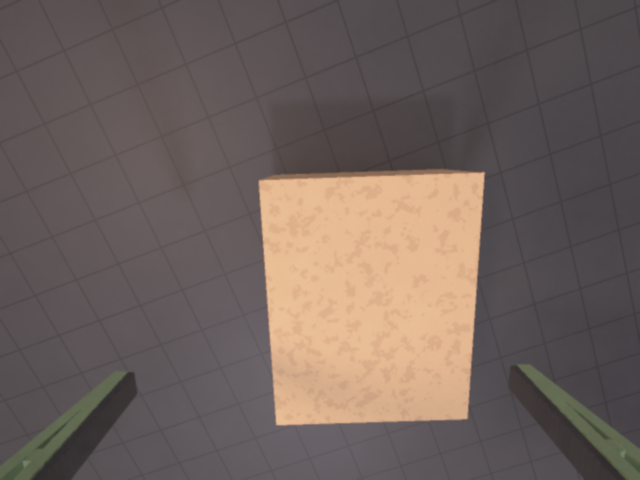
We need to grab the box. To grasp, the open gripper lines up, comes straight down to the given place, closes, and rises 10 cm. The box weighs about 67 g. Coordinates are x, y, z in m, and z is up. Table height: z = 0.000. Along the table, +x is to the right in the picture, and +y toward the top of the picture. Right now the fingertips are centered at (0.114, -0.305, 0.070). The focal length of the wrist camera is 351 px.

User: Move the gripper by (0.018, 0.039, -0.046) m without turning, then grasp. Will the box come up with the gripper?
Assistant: Yes.

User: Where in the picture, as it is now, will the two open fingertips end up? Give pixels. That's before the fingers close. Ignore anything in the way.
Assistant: (235, 213) and (504, 208)

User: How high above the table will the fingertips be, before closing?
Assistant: 0.024 m

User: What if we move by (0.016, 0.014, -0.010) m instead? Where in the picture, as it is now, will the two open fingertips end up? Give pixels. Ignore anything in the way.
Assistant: (202, 318) and (548, 312)

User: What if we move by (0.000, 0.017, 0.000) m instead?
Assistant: (129, 326) and (515, 319)

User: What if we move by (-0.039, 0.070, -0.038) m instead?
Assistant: (51, 126) and (356, 120)

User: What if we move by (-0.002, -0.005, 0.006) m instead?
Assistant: (119, 413) and (512, 407)

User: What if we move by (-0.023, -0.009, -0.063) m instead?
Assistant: (159, 313) and (382, 309)

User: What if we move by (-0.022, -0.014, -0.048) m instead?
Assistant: (146, 341) and (391, 337)
